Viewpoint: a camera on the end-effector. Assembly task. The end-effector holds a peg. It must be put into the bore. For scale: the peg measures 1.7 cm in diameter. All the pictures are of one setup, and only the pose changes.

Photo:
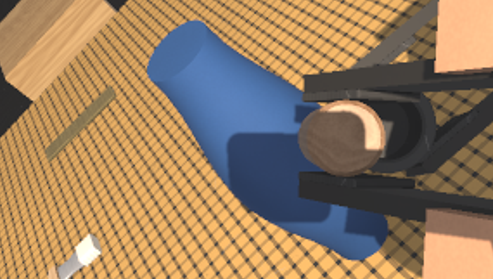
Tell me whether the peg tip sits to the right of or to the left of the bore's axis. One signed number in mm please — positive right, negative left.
-16.6

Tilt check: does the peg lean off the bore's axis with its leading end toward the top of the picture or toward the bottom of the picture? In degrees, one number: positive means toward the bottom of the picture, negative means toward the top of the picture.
-0.1

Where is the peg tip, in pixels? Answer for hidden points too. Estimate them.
(328, 137)

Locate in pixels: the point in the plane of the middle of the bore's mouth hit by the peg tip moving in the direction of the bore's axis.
(327, 137)

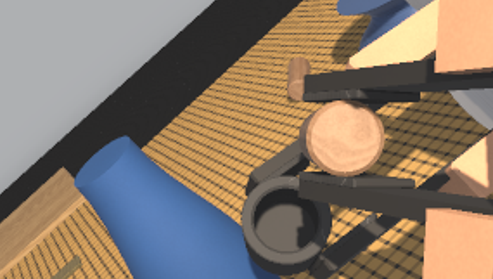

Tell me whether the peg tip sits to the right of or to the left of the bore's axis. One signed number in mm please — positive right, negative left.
+7.3

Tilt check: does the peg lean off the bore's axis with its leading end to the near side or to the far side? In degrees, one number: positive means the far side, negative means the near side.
+18.6

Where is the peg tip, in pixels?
(328, 137)

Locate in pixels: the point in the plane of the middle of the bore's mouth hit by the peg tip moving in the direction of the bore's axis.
(325, 149)

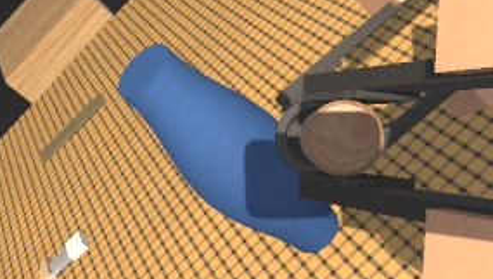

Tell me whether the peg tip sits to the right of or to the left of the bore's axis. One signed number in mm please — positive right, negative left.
+1.8

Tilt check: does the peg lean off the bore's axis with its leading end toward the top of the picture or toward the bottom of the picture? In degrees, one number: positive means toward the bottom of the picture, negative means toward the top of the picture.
-0.2

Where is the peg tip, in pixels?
(329, 137)

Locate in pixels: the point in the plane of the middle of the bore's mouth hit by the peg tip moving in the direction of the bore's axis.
(320, 137)

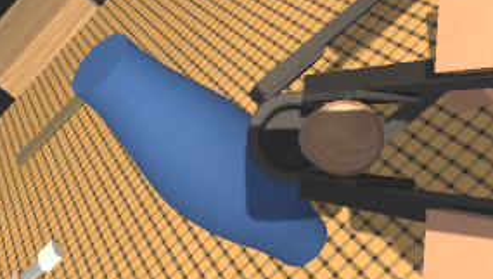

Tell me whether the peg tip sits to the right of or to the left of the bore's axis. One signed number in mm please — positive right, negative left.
+10.0

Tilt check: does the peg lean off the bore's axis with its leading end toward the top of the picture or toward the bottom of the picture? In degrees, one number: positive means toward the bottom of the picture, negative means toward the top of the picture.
0.0

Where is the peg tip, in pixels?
(328, 137)

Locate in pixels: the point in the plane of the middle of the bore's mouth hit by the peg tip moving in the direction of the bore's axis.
(328, 137)
